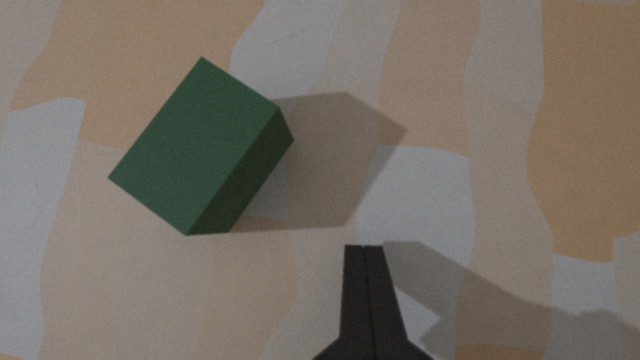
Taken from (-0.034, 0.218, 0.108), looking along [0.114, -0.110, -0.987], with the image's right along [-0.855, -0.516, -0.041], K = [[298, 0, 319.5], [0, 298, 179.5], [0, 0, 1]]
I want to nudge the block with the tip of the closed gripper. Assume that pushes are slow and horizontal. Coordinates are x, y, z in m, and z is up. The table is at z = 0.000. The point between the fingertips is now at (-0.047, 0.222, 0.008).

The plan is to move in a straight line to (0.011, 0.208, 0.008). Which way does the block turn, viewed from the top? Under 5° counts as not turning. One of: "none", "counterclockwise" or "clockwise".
counterclockwise
